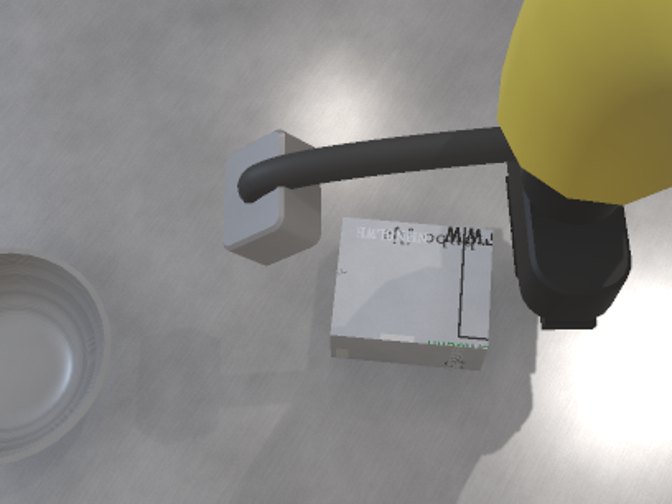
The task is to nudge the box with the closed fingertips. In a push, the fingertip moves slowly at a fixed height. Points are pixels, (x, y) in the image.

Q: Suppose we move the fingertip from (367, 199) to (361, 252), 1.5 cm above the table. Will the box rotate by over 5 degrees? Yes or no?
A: Yes
